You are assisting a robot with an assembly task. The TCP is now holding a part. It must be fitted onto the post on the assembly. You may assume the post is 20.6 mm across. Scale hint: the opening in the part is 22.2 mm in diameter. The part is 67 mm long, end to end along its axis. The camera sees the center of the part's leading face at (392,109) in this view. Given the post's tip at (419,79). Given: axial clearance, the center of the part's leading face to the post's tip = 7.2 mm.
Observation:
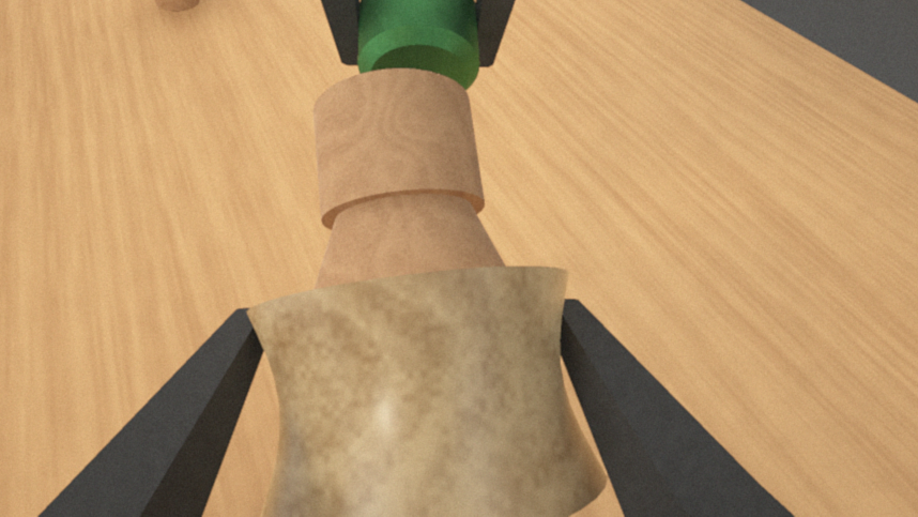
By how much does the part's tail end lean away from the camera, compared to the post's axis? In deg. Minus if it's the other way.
8
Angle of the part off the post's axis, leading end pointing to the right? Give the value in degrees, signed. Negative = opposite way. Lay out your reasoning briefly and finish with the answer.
Leading end at (392,109)
50 mm back along its center line: (429,439)
If it were straight, that would be at (393,448)
The difference has a component of 36.8 px to the right
At about 7.65 px/mm, that's 36.8 / 7.65 = 4.8 mm
Its tail end leans asin(4.8 / 50) = 6° that way, so its leading end points to the left
Final answer: -6
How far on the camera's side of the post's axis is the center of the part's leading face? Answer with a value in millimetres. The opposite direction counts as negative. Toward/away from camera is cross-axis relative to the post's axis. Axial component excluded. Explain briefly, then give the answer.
Leading end at (392,109), post at (419,79)
Gap along the axis ≈ 7.2 mm
Pushed straight on, it lands at (392,73)
Its miss has a component of 5.4 px nearer to the camera
Scale that way ≈ 3.88 px/mm
Offset = 5.4 / 3.88 = 1.4 mm
Final answer: 1.4
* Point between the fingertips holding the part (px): (412,314)
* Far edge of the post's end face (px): (418,108)
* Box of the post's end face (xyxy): [370, 44, 468, 107]
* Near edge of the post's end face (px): (420,44)
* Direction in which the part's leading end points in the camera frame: [-0.13, -0.97, 0.22]
